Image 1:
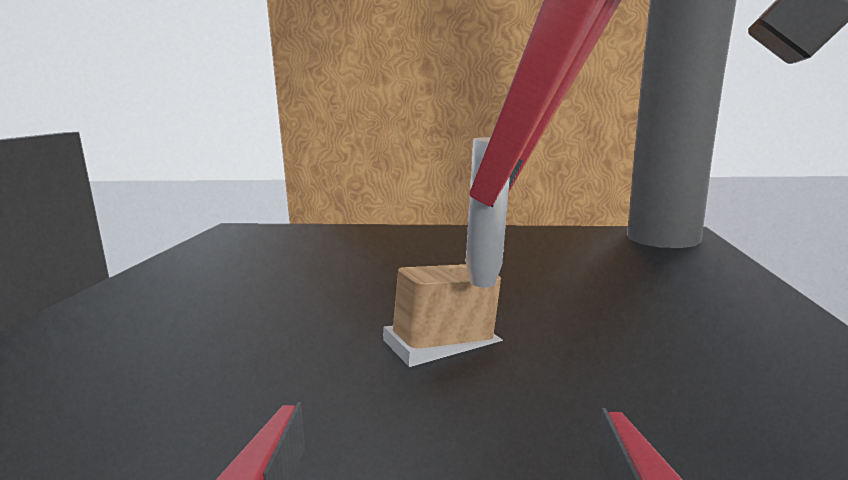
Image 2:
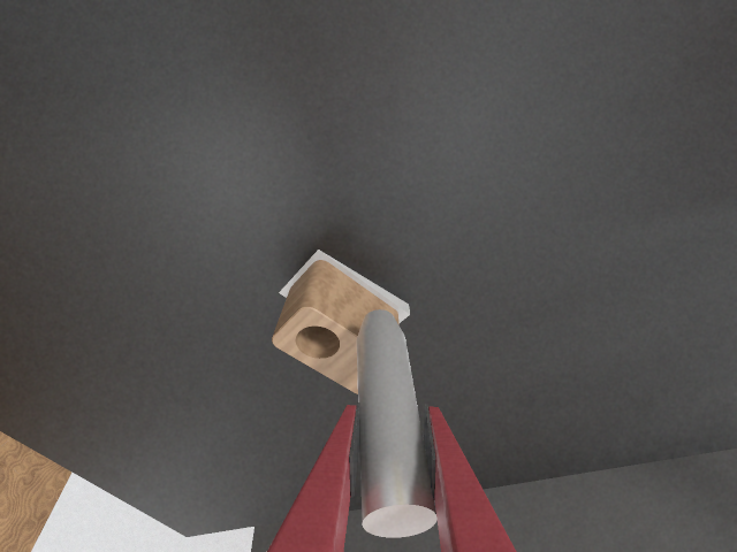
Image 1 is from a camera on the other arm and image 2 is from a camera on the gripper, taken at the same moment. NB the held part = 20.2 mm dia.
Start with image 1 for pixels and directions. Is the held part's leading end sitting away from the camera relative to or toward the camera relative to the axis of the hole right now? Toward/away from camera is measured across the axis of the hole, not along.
toward
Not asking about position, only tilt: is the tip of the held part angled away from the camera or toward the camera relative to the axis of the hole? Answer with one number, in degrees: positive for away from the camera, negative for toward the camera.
5
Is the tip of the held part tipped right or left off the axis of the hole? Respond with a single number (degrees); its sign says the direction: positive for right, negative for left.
3
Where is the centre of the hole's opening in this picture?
(466, 272)
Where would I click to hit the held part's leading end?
(482, 282)
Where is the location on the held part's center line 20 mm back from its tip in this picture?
(484, 248)
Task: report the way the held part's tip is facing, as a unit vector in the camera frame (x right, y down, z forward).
[-0.03, 0.96, 0.29]
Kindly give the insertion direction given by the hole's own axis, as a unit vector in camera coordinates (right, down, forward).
[-0.09, 0.97, 0.21]
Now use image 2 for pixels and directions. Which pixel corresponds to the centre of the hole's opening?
(317, 342)
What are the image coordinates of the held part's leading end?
(378, 321)
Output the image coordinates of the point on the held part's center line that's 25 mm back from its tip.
(383, 366)
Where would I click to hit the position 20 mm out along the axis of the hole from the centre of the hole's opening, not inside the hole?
(310, 375)
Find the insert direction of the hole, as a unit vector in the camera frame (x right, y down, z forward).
[0.05, -0.57, 0.82]
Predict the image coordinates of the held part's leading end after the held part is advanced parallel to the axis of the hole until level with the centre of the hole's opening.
(379, 315)
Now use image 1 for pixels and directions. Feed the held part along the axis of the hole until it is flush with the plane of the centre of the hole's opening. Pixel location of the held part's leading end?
(481, 290)
